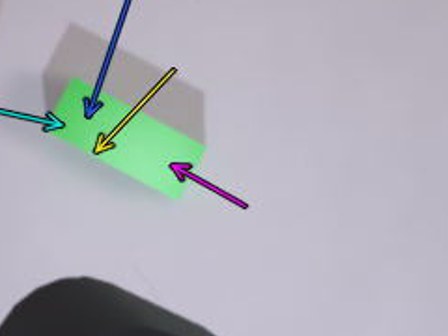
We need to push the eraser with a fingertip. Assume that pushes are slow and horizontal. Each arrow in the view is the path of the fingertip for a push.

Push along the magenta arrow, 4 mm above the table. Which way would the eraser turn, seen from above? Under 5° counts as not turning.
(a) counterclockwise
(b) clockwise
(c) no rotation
c
